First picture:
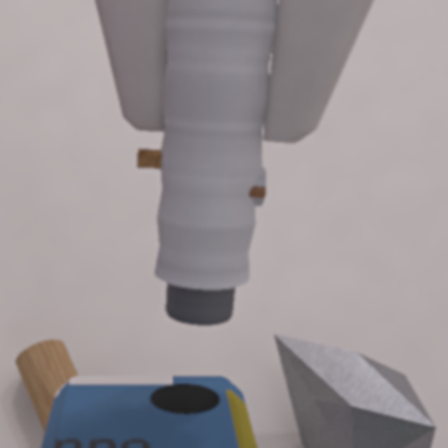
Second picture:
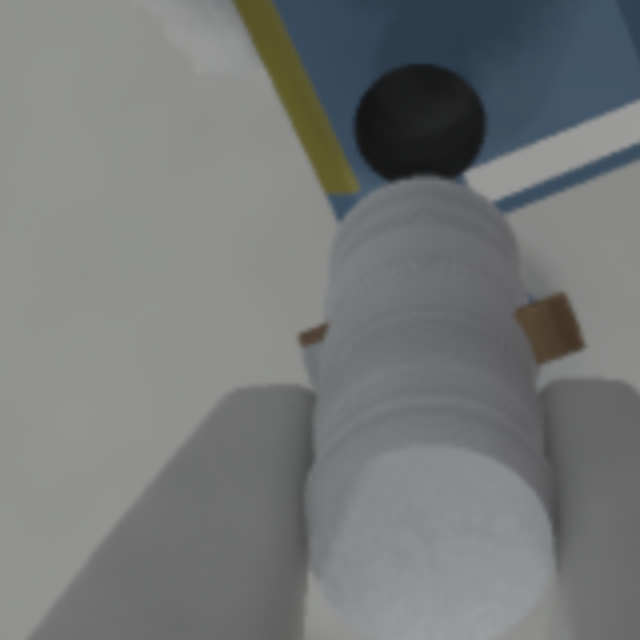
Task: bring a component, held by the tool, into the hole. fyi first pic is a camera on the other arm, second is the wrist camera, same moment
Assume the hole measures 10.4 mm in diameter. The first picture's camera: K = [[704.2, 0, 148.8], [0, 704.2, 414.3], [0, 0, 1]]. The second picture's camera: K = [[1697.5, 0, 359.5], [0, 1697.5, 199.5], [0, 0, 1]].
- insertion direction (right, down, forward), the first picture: [0.00, 0.89, 0.46]
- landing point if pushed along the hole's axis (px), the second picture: (416,177)
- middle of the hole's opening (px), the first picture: (185,398)
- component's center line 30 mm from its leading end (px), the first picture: (216,87)
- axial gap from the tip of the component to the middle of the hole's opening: 11.7 mm
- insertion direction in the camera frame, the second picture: [-0.01, -0.37, 0.93]
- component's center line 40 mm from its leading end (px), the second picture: (431,545)
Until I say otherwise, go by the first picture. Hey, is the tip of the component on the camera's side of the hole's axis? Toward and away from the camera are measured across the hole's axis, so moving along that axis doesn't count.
no
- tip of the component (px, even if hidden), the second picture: (423,234)
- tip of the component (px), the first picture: (198,314)
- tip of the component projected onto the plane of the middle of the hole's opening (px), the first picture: (196,387)
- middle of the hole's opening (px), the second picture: (420,127)
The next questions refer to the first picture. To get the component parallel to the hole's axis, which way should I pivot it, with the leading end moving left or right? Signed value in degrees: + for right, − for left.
2.3
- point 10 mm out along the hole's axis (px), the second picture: (426,171)
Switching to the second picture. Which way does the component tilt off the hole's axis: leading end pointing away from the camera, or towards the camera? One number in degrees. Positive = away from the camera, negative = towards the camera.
-0.6
